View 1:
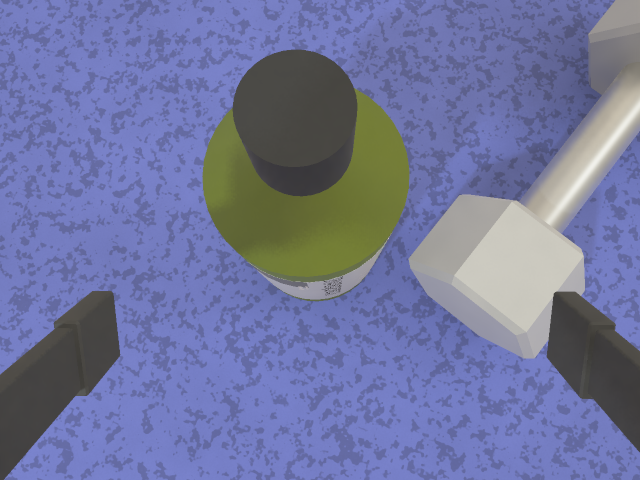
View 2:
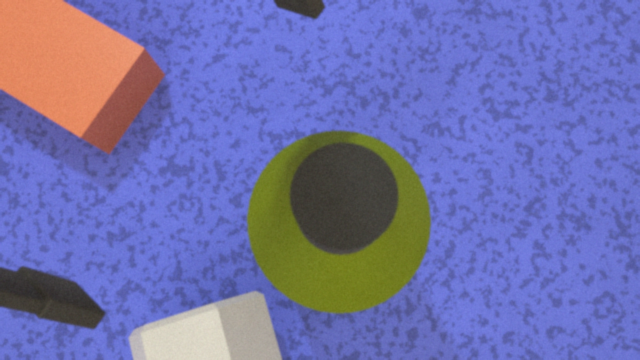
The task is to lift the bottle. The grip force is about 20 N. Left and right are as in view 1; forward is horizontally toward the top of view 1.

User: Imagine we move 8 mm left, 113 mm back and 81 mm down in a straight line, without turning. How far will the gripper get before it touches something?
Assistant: All the way
